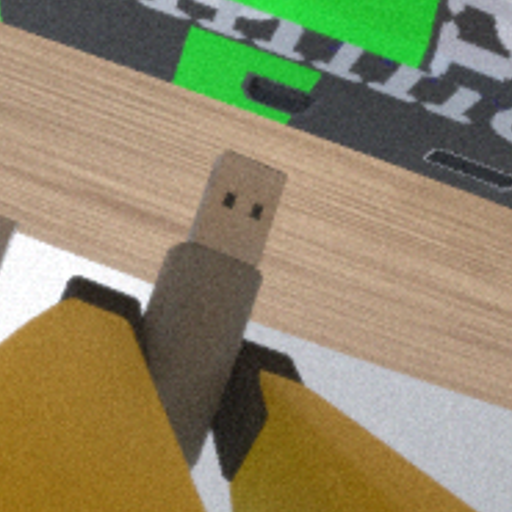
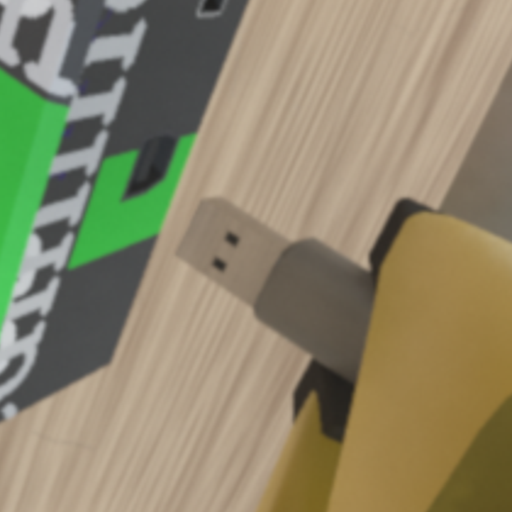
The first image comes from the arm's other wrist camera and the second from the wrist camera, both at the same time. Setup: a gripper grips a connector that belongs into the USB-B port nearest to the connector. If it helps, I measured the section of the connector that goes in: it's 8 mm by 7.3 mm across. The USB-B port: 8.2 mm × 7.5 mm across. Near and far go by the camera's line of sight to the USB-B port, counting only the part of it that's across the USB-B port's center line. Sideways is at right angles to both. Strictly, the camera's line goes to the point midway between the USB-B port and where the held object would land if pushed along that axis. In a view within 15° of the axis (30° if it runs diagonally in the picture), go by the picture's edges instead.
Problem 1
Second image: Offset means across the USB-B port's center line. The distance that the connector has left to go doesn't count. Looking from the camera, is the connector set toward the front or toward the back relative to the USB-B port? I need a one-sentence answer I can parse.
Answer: It is set toward the front.

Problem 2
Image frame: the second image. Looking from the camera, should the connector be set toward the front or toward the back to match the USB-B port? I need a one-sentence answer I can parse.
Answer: It should be set toward the back.

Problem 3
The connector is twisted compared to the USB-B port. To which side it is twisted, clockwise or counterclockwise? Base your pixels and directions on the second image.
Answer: Clockwise

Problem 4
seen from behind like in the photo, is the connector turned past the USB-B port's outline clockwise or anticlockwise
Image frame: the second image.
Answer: clockwise

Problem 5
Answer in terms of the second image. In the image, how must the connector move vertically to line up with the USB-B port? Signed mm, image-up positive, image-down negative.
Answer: +2.8 mm

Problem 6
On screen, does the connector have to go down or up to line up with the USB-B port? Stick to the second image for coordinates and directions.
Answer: Up
